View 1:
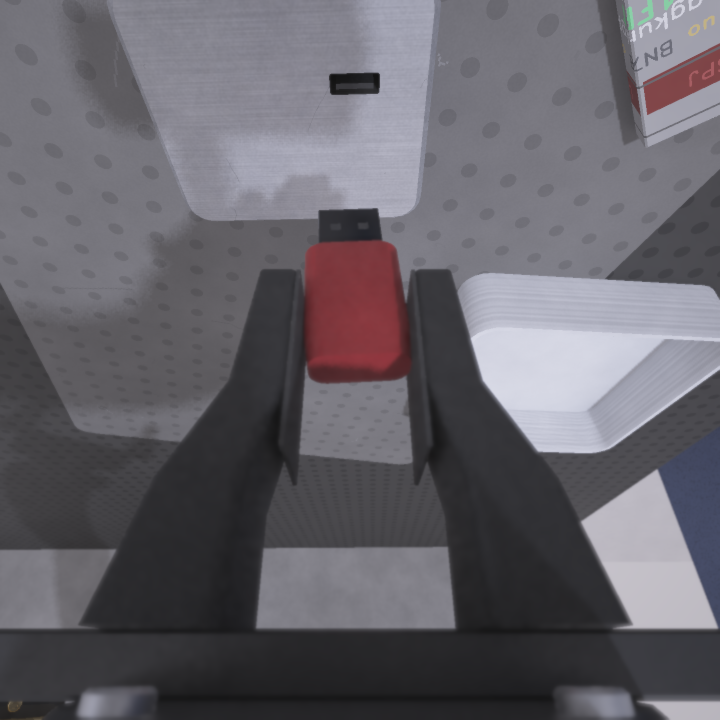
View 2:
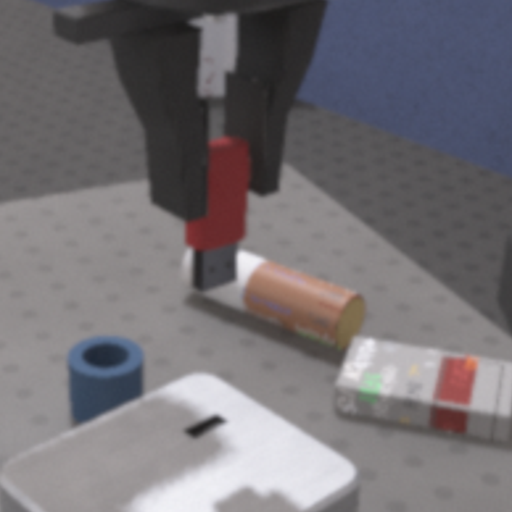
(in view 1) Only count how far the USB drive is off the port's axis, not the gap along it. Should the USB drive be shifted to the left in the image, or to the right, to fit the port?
It should be shifted to the right.
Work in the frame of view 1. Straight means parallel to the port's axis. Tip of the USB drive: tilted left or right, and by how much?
Left by 3°
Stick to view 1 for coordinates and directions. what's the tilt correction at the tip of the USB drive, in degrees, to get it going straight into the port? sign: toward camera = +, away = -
+3°
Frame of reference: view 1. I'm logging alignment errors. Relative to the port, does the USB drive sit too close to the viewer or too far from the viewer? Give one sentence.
It sits too far from the viewer.
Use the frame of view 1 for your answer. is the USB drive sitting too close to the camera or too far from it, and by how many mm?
too far from the camera, 3.7 mm
